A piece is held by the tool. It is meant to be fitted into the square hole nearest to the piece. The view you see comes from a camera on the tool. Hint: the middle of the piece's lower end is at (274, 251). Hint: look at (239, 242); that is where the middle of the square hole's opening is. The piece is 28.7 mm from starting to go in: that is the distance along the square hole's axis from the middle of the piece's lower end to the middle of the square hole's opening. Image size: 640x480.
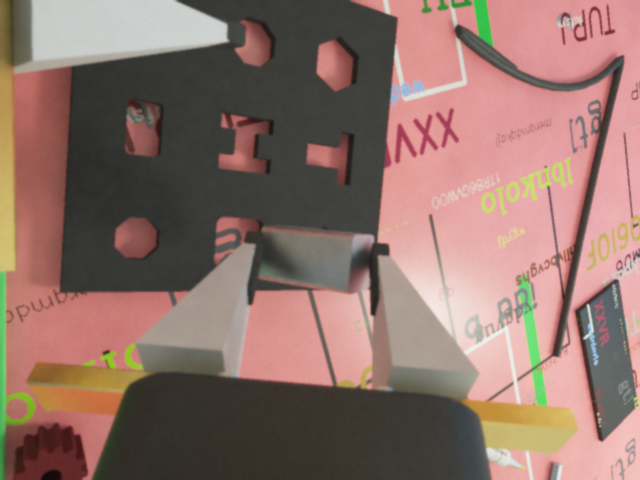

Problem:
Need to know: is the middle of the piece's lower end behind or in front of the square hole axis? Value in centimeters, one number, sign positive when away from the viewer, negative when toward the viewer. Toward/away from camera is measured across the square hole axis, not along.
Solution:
+0.15
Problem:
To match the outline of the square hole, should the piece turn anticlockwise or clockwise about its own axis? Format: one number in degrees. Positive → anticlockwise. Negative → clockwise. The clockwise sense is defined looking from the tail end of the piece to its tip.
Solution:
0
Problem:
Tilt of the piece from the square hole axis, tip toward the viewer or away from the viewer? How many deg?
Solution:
Toward, 32 deg
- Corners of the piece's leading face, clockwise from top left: (261, 224), (290, 225), (285, 275), (257, 279)
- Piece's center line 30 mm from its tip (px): (355, 262)
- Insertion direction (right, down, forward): [-0.50, -0.09, 0.86]
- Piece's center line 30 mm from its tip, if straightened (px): (318, 263)
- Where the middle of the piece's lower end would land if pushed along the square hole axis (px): (243, 243)
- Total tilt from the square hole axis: 33 deg
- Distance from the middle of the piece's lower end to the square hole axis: 0.15 cm
